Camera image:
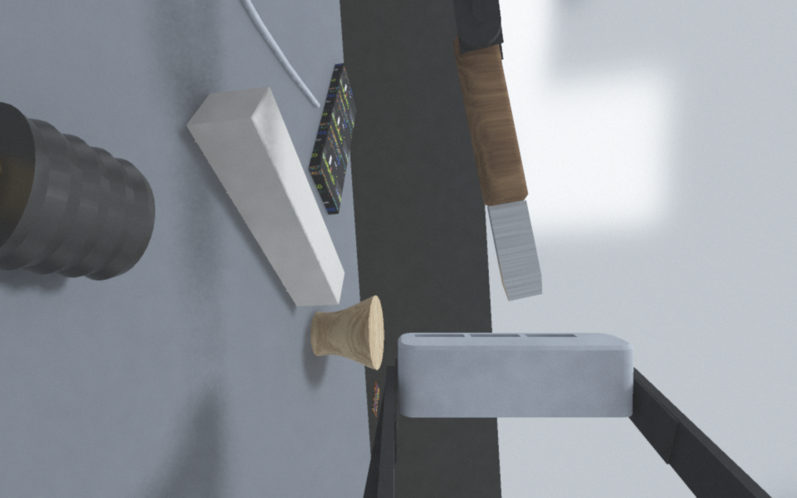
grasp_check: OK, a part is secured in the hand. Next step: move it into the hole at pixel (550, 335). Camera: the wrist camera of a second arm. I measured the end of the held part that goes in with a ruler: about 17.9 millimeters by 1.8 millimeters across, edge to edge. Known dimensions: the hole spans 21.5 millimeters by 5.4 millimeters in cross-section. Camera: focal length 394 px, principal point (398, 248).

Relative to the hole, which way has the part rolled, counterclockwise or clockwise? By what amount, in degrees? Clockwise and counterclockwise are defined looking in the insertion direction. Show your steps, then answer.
Across its tip, its midline runs from (508, 301) to (541, 293)
Matched to the hole, that would run from (507, 300) to (543, 294)
So it's rolled about 10° counterclockwise
Answer: counterclockwise, 10°

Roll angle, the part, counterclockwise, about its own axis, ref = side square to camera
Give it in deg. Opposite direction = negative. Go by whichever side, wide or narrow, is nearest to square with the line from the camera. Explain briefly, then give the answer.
Across its tip, its midline runs from (508, 301) to (541, 293)
Square to the camera, that would run from (507, 300) to (544, 294)
So it's rolled about 26° counterclockwise
Answer: 26

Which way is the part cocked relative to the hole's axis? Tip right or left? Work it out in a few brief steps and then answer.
Tip at (525, 297)
50 mm back along its center line: (503, 185)
If it were straight, that would be at (526, 182)
The difference has a component of 23.3 px left
At about 2.39 px/mm, that's 23.3 / 2.39 = 9.7 mm
Its rear end leans asin(9.7 / 50) = 11° that way, so its tip points right
Answer: right

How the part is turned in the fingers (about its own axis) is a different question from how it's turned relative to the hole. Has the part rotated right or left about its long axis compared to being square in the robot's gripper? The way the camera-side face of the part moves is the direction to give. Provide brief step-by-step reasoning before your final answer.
Across its tip, its midline runs from (508, 301) to (541, 293)
Square in the fingers, that would run from (507, 300) to (544, 294)
So it's rolled about 25° right
Answer: right

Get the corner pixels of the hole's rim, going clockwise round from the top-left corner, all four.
(523, 333), (572, 333), (577, 336), (527, 336)

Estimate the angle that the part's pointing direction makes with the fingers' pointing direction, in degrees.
4°

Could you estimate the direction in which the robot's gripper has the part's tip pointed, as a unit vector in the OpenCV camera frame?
[0.19, 0.98, -0.03]

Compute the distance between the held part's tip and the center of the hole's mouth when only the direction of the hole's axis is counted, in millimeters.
16.7 mm

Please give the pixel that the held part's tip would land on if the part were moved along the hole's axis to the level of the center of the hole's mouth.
(525, 335)

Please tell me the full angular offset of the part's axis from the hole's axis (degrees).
11°
